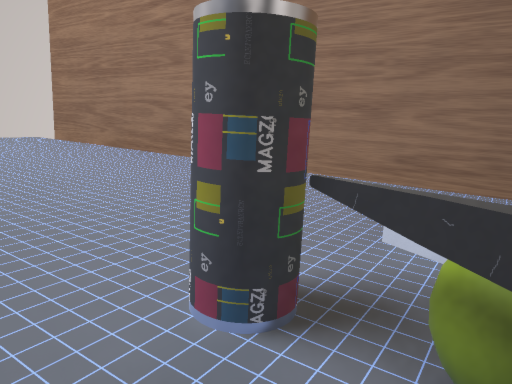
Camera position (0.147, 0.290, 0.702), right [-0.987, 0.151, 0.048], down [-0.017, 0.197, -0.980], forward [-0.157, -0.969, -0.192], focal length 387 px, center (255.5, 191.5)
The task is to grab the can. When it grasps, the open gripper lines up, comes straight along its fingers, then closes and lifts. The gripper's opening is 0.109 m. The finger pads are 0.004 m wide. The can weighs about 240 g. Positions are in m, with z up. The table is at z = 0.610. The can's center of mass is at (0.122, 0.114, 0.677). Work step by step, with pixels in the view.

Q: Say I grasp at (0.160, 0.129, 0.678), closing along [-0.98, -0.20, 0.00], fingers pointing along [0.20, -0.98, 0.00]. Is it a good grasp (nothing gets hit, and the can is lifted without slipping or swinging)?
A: Open fingertips: (8, 171) and (284, 171)
Their height above the table: 0.068 m
Way in: a finger hits the can at (298, 180).
Answer: No
